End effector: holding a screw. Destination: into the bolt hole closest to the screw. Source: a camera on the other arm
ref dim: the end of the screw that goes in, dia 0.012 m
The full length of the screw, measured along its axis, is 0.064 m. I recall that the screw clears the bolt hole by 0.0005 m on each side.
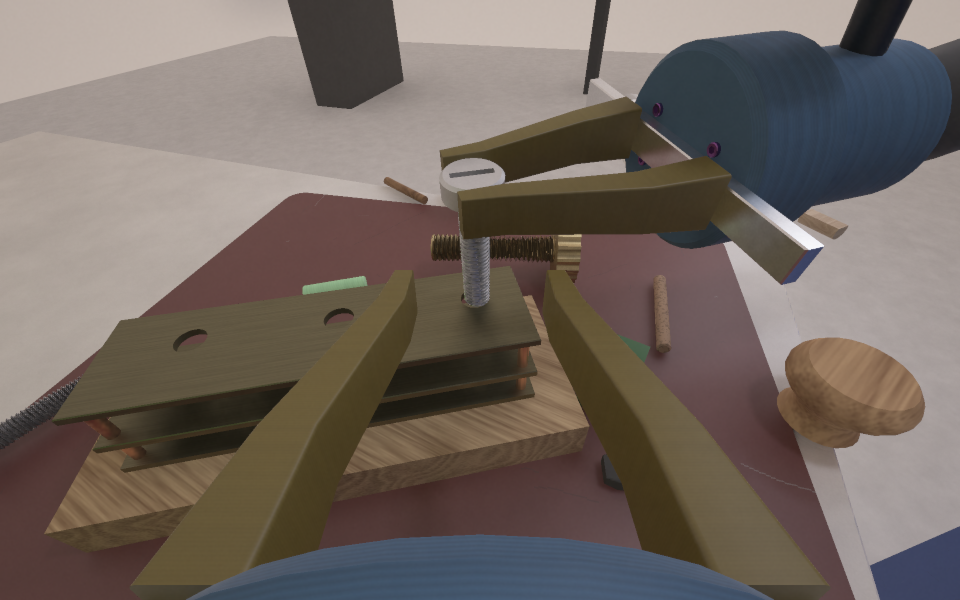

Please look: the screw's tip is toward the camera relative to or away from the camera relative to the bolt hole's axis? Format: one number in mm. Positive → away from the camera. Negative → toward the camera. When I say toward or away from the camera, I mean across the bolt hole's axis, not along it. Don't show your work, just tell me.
-0.8
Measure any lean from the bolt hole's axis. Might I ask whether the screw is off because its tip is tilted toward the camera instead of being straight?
No
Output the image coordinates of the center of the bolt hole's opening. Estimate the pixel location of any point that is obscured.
(474, 298)
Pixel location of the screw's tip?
(477, 297)
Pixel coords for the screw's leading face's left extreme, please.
(464, 298)
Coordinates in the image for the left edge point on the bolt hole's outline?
(460, 298)
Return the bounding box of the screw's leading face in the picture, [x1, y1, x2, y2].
[464, 288, 489, 307]
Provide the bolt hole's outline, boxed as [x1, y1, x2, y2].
[460, 288, 488, 307]
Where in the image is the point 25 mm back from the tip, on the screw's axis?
(475, 257)
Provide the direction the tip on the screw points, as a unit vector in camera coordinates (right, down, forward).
[0.02, 0.67, 0.74]
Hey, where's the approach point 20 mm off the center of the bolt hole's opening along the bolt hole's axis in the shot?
(473, 263)
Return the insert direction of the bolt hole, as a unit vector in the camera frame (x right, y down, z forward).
[0.02, 0.74, 0.67]
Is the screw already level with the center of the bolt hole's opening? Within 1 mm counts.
Yes
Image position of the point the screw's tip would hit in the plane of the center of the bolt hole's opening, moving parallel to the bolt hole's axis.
(477, 299)
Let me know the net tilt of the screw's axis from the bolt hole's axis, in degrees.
6°
